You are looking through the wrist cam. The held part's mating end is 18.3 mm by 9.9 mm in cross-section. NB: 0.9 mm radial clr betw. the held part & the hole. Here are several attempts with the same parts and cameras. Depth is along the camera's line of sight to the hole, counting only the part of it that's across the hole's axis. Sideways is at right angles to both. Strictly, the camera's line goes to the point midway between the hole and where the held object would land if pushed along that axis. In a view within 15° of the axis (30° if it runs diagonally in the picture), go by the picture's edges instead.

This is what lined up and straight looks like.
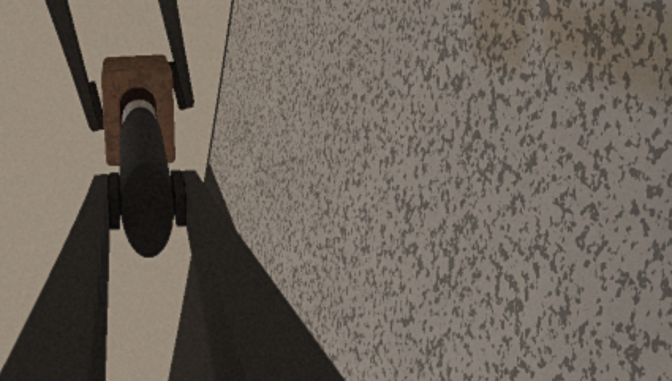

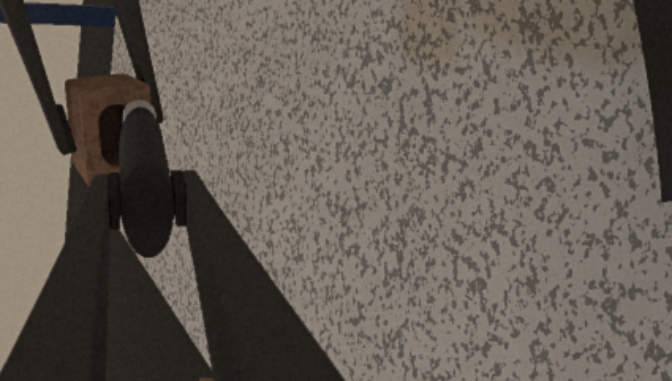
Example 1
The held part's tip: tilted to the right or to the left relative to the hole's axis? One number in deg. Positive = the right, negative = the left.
+12.3
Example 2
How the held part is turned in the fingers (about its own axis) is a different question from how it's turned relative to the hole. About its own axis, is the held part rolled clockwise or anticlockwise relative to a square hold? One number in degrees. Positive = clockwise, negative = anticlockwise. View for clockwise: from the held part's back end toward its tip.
0.0
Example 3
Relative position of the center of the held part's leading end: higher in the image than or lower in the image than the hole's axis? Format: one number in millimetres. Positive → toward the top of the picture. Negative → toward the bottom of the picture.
+4

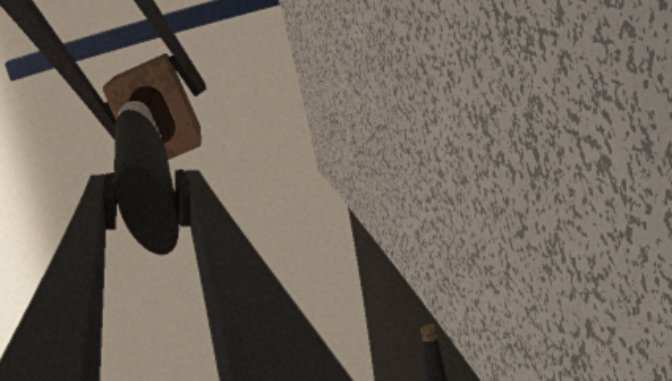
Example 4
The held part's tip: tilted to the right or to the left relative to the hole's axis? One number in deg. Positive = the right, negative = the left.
-5.4
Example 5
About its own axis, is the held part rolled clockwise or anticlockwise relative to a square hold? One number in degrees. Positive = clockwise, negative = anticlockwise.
-21.3
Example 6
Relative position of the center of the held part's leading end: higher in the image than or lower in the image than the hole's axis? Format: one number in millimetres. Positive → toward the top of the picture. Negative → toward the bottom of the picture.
-1

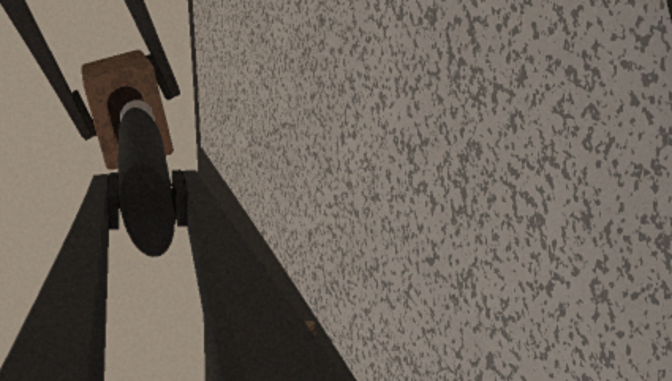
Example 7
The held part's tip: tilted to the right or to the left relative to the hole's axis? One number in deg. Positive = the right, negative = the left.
+4.2
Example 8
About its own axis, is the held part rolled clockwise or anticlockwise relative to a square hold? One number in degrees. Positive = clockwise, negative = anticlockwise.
-9.1
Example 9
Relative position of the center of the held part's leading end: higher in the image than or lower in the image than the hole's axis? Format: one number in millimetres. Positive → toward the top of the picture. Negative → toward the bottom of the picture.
-1

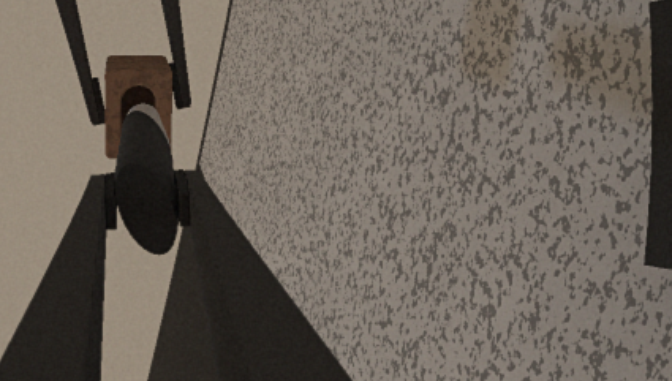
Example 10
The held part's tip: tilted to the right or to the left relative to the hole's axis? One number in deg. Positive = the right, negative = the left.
+2.3
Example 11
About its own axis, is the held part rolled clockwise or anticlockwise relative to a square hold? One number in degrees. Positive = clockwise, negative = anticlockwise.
-19.0
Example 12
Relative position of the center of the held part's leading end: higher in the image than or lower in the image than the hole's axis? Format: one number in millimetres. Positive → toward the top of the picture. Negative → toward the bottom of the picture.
+1

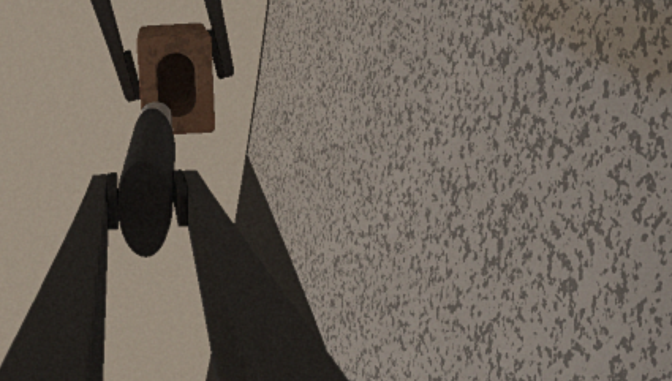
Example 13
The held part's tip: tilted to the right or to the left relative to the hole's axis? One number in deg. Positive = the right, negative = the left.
+2.1
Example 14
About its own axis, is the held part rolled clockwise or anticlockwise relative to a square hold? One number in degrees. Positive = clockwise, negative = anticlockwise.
0.0
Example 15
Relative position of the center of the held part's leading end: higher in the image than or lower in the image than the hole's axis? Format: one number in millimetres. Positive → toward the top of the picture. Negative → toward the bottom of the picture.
-13

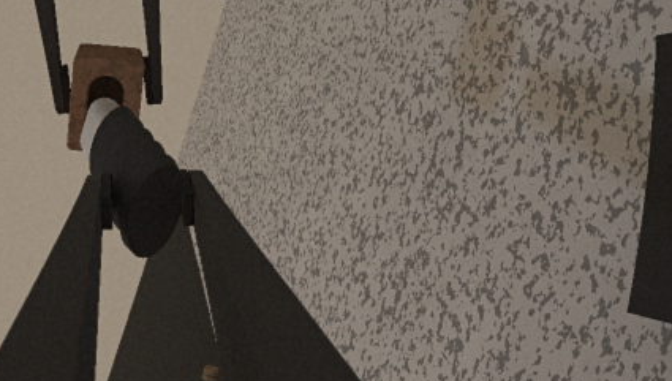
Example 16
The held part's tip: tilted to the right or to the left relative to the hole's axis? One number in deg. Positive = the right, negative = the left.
-11.3
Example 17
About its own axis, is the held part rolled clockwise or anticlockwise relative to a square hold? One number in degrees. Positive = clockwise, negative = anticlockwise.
+20.1
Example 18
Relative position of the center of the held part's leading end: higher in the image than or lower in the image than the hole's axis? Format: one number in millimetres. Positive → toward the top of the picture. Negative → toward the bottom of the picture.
-2

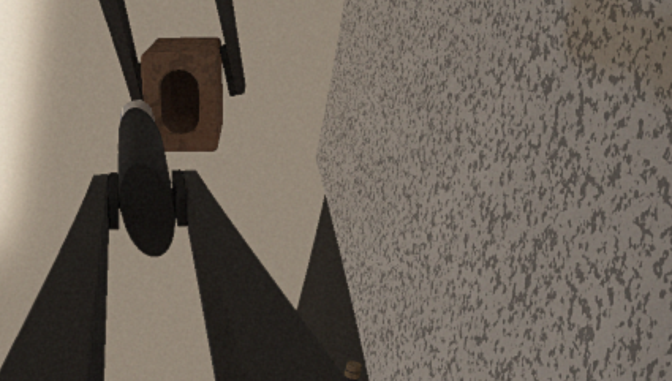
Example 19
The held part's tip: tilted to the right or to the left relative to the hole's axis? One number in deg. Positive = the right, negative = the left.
-8.9
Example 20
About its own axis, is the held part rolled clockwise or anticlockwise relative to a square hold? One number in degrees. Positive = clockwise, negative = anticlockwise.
-9.6
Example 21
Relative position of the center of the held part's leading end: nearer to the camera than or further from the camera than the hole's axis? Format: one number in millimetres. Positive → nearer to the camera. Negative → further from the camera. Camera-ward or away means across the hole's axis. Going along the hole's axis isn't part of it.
-12
